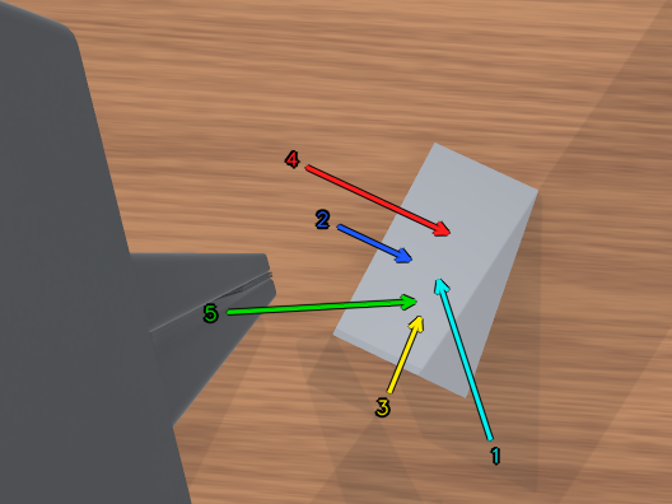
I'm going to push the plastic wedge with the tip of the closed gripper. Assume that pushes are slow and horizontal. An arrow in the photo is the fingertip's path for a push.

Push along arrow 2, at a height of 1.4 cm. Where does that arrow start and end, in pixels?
From [339, 226] to [408, 259]

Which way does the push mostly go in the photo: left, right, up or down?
right

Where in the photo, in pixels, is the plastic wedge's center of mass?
[437, 275]

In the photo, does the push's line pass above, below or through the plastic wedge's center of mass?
Through it

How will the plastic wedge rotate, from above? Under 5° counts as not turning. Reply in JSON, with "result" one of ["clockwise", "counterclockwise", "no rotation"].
{"result": "no rotation"}
